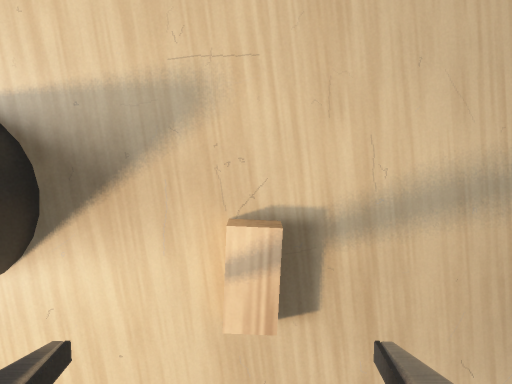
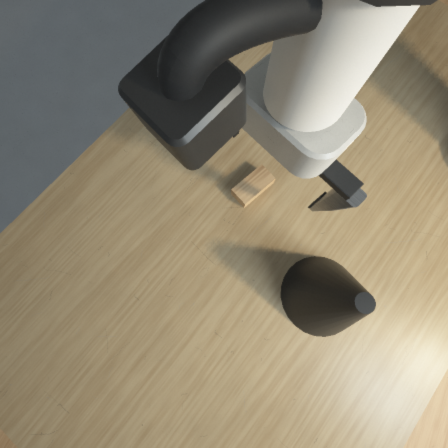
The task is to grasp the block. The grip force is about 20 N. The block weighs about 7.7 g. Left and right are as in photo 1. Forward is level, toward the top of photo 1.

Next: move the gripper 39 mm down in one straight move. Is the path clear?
Yes

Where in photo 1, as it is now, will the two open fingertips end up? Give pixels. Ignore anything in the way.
(114, 300) and (346, 301)

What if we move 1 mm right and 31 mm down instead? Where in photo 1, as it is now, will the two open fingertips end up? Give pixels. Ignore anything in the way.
(110, 308) and (353, 309)
